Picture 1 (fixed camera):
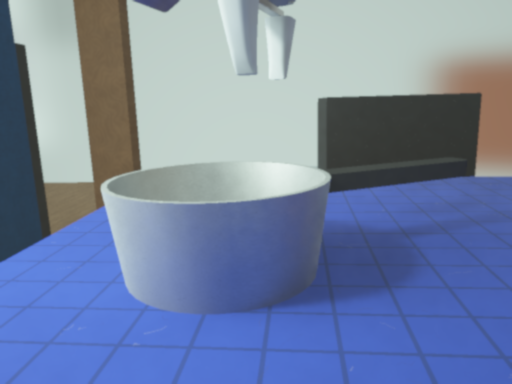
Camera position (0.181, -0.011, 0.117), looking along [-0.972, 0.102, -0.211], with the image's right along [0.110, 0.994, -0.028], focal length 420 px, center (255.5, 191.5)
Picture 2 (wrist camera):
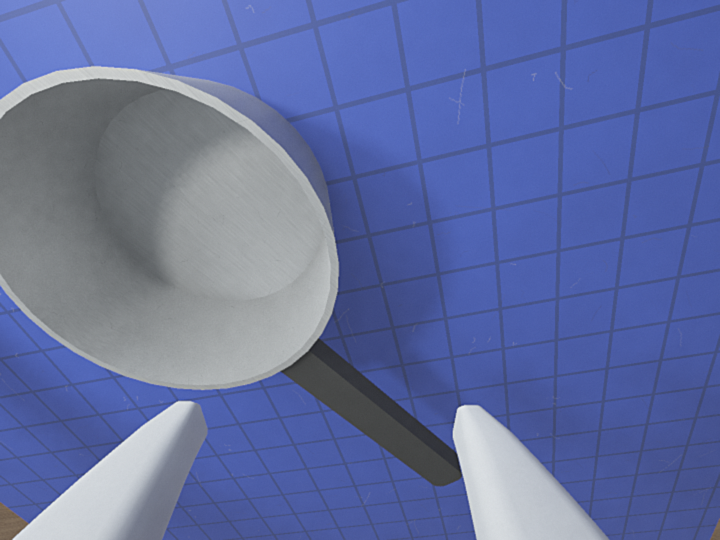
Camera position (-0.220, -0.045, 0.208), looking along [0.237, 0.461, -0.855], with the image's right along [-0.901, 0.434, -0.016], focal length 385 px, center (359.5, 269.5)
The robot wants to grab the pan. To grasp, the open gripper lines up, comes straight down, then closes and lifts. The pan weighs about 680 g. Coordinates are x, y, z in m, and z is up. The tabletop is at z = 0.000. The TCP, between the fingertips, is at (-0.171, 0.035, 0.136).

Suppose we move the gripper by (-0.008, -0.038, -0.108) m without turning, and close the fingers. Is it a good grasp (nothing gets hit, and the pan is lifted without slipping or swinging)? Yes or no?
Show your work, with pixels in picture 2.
Open fingertips: (250, 175) and (400, 176)
Their height above the table: 0.028 m
Way in: clear.
The fingers overlap it by 0.039 m from their tips.
Width at the pads: 0.013 m
Once gripped, the pads press on it about 20° from head-on.
Weight: about 680 g
Center of mass: (211, 237), 0.069 m horizontally from the middle of where it's gripped
That's more twist than the pads can resist.
Answer: No
